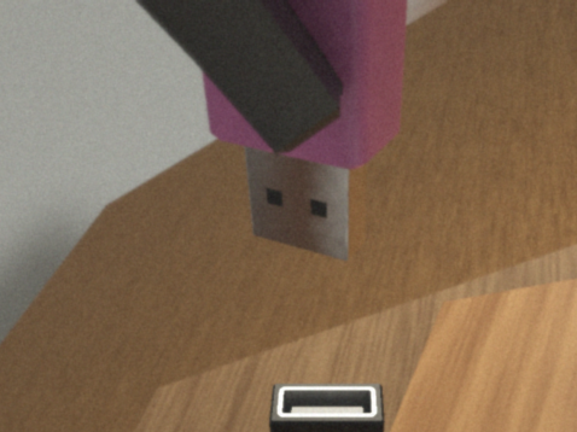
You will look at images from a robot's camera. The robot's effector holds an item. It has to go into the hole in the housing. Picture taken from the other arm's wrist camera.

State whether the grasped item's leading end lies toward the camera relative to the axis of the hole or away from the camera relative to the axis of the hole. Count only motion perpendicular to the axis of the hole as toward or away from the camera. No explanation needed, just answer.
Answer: Away
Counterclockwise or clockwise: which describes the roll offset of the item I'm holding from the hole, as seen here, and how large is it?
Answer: Clockwise, 27°.
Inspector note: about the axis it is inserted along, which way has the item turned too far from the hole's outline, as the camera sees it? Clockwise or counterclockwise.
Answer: clockwise
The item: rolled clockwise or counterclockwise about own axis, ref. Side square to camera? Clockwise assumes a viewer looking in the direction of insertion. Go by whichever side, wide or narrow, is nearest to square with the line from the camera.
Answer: Clockwise
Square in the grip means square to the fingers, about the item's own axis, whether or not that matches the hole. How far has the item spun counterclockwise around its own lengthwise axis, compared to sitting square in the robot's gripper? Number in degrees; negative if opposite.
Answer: -27
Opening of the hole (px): (327, 401)
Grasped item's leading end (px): (308, 239)
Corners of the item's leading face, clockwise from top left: (252, 236), (272, 218), (365, 243), (347, 263)
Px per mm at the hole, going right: 7.4
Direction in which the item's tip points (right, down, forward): [0.00, 0.74, 0.67]
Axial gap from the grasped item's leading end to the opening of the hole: 24.9 mm
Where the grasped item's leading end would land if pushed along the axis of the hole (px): (314, 397)
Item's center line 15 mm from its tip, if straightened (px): (303, 106)
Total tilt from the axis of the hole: 0 degrees
